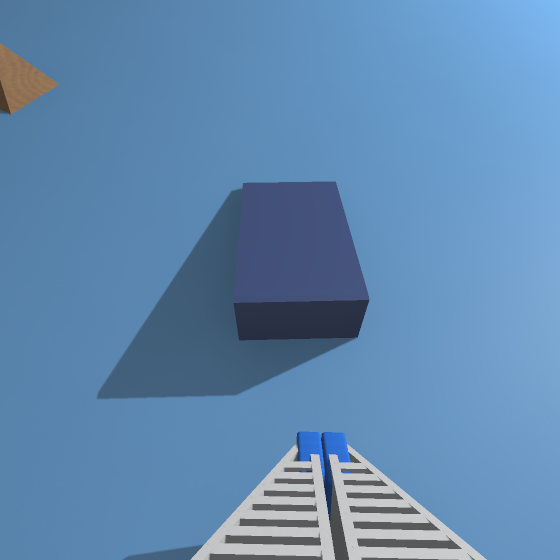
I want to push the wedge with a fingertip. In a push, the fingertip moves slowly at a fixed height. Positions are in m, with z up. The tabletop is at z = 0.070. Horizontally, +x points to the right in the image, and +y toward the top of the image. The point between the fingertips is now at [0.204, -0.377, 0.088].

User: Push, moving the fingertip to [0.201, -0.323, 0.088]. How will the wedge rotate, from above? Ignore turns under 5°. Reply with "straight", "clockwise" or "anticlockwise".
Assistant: straight
